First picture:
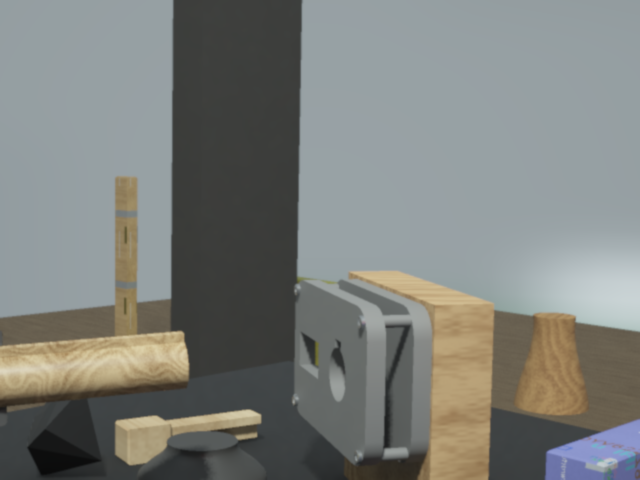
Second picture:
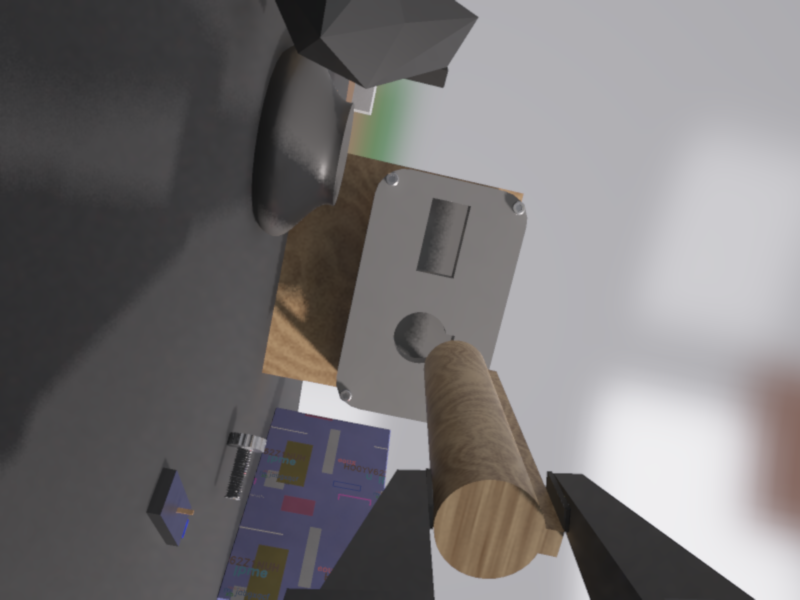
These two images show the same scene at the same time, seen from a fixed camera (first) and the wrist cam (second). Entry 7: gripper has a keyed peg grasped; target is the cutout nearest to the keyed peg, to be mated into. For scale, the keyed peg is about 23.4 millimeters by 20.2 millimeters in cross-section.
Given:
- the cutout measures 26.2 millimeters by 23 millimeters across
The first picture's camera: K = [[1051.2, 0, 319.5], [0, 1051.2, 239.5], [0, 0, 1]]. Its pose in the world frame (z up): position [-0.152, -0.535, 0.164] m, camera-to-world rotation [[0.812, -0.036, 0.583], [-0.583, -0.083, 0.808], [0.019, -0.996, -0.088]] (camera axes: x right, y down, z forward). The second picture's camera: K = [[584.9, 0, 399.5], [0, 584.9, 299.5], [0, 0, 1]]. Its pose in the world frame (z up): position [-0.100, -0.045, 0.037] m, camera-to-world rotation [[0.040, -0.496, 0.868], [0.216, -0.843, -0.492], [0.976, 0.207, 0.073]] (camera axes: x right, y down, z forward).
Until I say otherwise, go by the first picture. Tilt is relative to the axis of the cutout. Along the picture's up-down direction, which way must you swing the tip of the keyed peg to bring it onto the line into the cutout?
Downward
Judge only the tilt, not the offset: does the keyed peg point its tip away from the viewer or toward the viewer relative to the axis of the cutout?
Away
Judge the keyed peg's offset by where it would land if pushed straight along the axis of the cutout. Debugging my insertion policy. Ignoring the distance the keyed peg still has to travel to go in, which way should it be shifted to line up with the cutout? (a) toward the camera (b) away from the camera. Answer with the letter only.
a
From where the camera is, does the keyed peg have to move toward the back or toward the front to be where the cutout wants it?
front
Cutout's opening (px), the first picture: [337, 374]
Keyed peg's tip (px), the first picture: [183, 364]
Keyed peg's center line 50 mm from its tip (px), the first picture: [59, 375]
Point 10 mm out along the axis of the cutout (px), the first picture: [314, 375]
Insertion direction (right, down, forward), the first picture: [0.96, -0.01, 0.28]
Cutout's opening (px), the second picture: [419, 337]
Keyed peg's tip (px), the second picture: [454, 370]
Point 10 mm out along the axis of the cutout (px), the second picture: [421, 343]
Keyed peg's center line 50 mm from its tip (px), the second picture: [469, 439]
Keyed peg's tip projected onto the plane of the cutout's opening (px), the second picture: [436, 324]
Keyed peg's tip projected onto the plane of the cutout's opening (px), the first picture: [332, 358]
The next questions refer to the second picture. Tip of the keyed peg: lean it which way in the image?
Left
